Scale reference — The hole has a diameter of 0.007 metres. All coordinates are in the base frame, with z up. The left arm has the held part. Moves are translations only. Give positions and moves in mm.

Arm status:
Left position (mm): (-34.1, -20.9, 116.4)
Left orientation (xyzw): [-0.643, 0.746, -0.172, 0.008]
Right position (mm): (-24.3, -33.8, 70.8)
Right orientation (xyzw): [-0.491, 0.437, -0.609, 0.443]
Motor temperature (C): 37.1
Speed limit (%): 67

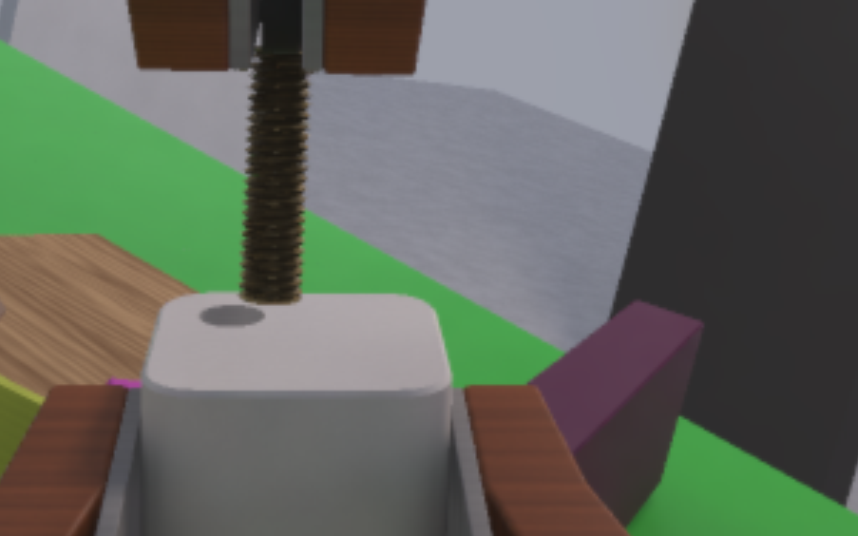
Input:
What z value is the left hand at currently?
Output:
116.4 mm
